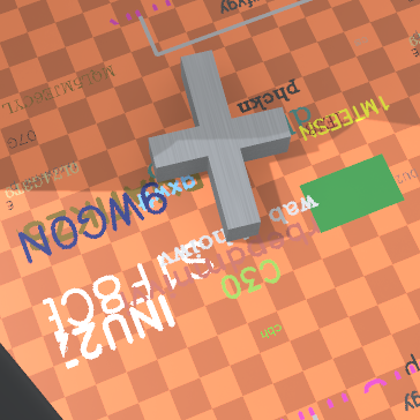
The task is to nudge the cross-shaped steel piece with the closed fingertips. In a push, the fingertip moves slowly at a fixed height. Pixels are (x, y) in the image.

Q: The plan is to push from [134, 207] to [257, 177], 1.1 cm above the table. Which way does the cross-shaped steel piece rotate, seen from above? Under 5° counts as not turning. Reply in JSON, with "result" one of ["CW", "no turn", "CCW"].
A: {"result": "CCW"}
